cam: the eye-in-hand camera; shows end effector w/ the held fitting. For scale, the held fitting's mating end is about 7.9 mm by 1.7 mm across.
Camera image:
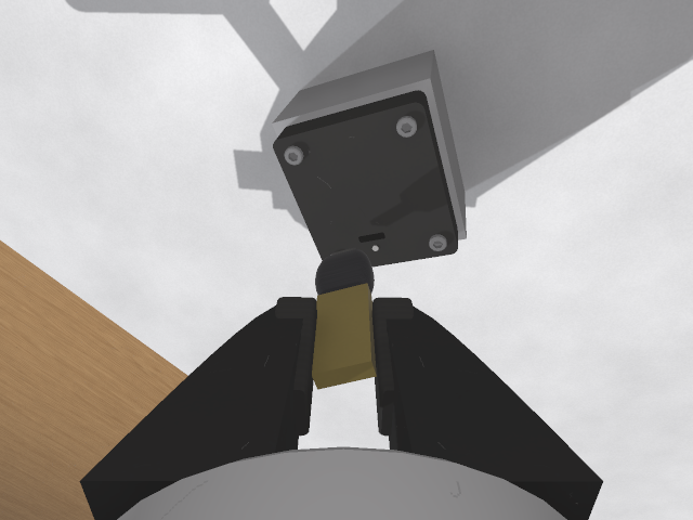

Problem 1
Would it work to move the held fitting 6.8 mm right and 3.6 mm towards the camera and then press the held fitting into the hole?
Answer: Not yet. Swing the held fitting's back end 8° left and 11° away from the camera, pivoting on its tip. Then make that move, and guide it straight in.

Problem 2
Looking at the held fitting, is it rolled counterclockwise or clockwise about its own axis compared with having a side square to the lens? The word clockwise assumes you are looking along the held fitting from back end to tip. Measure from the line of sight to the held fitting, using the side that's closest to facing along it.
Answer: counterclockwise

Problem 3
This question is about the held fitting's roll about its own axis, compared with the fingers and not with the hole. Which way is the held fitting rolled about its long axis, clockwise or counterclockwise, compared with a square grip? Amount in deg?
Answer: counterclockwise, 17°
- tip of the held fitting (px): [344, 252]
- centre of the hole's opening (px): [371, 237]
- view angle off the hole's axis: 35°
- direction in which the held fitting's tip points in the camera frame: [-0.01, -0.47, 0.88]
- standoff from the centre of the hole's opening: 6.4 mm
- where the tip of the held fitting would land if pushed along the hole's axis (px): [348, 240]
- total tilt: 14°
